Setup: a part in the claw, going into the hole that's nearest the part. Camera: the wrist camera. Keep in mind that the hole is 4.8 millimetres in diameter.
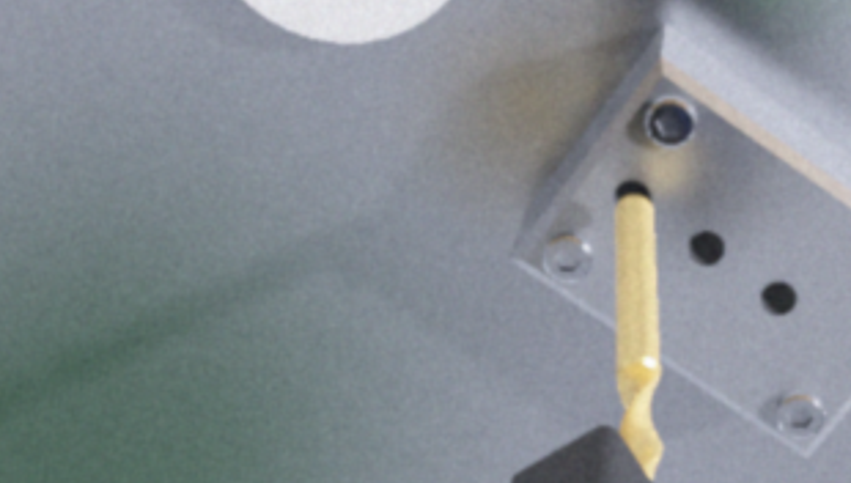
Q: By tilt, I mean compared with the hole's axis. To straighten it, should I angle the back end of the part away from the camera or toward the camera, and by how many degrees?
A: Toward the camera, 14.1 degrees

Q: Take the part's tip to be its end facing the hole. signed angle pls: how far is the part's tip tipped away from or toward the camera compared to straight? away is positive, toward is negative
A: -14.1°

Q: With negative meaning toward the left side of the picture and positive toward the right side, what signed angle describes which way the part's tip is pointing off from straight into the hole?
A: -5.5°

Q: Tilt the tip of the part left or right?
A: Right

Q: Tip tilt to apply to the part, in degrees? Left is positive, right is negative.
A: -5.5°
